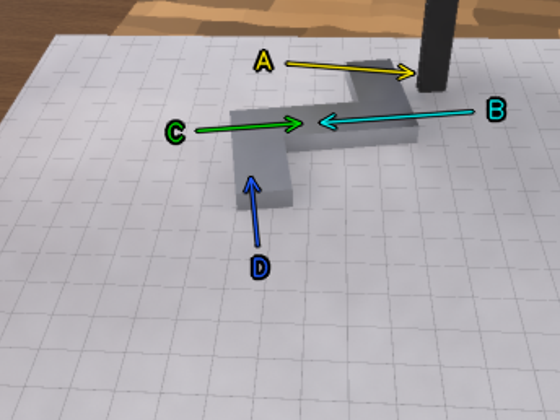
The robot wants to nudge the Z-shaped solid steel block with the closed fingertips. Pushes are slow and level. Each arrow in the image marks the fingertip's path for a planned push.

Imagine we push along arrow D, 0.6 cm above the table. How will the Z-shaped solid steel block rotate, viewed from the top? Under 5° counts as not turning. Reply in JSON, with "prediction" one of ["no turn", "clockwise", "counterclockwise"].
{"prediction": "clockwise"}
